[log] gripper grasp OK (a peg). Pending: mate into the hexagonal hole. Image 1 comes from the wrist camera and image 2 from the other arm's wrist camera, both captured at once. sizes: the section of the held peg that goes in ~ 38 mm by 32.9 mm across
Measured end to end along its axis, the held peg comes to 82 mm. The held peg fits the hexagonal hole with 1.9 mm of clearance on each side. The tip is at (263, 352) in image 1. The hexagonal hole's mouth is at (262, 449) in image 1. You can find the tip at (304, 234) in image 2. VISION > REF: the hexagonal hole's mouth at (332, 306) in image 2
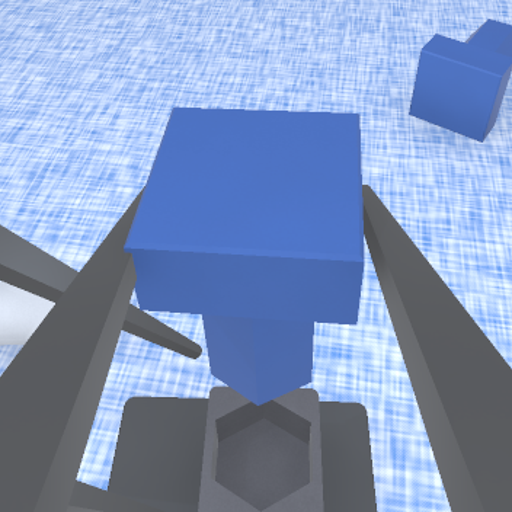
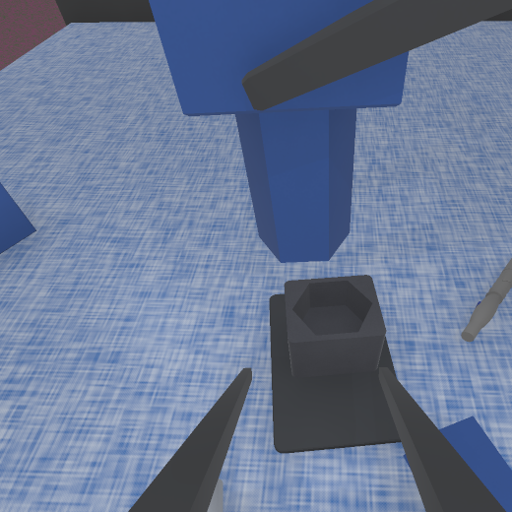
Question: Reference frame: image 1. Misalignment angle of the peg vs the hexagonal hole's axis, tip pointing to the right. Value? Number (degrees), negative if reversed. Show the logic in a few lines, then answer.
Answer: Tip at (263, 352)
50 mm back along its center line: (258, 254)
If it were straight, that would be at (262, 258)
The difference has a component of 3.9 px to the left
At about 3.53 px/mm, that's 3.9 / 3.53 = 1.1 mm
Its rear end leans asin(1.1 / 50) = 1° that way, so its tip points to the right
Final answer: 1
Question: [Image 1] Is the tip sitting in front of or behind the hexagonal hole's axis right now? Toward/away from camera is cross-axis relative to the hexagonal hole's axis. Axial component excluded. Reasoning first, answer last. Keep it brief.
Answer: Image 1: tip at (263, 352), hexagonal hole at (262, 449)
Image 2: tip at (304, 234), hexagonal hole at (332, 306)
Let g be the gap along the axis, d the offset away from image 1's camera, and s the offset to the right in image 1
s ≈ 1.0 mm
In image 1 it looks 29.6 mm out along the axis: 0.39 g + 0.92 d = 29.6
In image 2 it looks 29.2 mm out along the axis: 0.68 g - 0.14 d + 0.72 s = 29.2
Solving: g = 44.6 mm, d = 13.3 mm
Final answer: behind
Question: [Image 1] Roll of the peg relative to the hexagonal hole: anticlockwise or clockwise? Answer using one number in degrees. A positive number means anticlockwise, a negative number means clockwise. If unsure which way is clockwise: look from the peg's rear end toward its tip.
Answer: -4
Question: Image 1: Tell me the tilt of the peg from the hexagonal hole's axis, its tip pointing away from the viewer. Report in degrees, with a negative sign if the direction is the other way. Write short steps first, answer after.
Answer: Tip at (263, 352)
50 mm back along its center line: (258, 254)
If it were straight, that would be at (262, 258)
The difference has a component of 3.5 px away from the viewer
At about 2.78 px/mm, that's 3.5 / 2.78 = 1.3 mm
Its rear end leans asin(1.3 / 50) = 1° that way, so its tip points toward the viewer
Final answer: -1
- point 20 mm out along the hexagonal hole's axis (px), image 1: (262, 424)
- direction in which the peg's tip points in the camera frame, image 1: [0.04, 0.75, 0.66]
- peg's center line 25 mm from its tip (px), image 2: (300, 177)
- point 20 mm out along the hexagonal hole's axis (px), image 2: (333, 277)
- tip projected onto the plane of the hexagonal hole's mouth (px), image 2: (307, 307)
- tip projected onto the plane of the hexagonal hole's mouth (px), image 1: (264, 414)
